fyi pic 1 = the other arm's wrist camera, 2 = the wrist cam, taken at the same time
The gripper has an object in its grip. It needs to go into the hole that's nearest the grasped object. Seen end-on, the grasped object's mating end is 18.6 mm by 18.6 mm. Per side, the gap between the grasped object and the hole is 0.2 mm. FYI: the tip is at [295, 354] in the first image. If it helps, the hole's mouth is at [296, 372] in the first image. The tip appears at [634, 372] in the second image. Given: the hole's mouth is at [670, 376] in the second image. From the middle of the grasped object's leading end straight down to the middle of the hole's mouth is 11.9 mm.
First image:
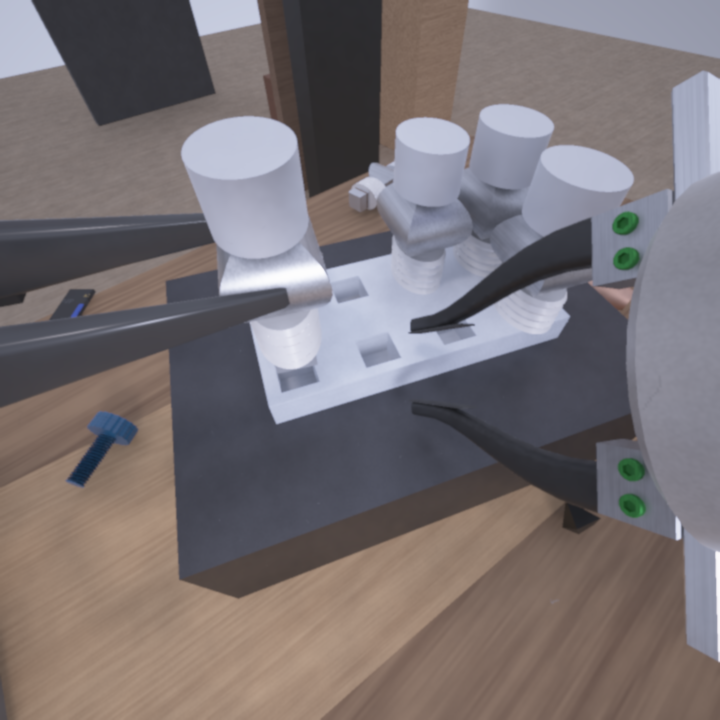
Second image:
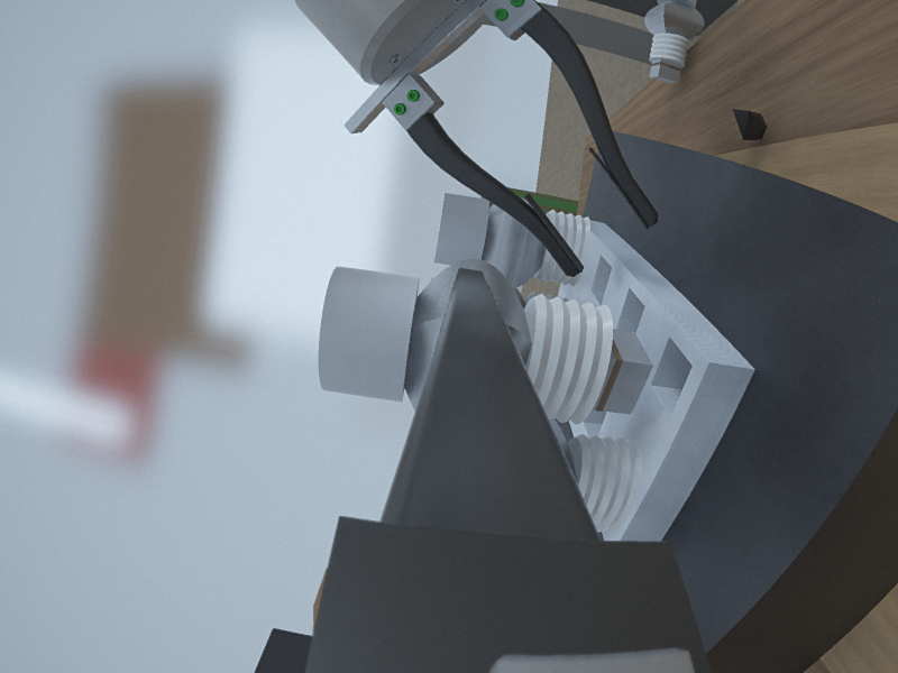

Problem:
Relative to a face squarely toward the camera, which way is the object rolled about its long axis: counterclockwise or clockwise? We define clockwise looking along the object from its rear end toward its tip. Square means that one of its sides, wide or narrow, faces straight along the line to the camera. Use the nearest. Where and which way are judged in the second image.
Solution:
clockwise
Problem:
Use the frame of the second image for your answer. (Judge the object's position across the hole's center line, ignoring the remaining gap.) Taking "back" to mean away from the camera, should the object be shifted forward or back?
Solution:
forward
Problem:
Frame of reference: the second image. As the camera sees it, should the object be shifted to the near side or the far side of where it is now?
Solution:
the near side
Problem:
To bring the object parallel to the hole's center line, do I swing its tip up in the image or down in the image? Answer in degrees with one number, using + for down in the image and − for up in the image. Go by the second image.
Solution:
0.0
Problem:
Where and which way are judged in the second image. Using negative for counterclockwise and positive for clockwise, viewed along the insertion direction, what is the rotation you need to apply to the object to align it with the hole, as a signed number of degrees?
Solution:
-4.2°
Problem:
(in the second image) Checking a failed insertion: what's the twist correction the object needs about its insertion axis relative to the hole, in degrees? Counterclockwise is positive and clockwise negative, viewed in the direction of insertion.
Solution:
4.2°
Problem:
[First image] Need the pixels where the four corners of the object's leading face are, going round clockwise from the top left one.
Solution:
[274, 344], [310, 337], [316, 364], [278, 373]
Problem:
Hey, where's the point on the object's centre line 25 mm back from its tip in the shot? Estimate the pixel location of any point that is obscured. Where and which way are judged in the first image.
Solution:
[285, 317]
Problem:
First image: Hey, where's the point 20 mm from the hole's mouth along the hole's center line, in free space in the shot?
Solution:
[289, 346]
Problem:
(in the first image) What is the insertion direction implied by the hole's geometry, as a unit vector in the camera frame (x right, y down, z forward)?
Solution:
[0.02, 0.60, 0.80]
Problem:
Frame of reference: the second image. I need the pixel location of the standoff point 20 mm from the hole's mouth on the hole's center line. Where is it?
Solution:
[614, 368]
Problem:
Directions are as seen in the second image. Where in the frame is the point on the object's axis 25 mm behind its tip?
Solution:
[560, 362]
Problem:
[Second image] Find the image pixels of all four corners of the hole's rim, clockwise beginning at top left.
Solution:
[669, 336], [692, 365], [669, 417], [650, 385]
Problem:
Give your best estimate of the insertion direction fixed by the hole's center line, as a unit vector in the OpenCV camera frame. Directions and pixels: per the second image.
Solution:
[0.99, 0.14, 0.06]
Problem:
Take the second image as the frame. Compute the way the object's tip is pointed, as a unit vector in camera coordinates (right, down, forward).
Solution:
[0.99, 0.14, 0.06]
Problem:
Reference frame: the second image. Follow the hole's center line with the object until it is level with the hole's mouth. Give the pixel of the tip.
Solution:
[666, 377]
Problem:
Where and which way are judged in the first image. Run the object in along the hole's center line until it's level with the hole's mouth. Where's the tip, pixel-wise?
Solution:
[298, 369]
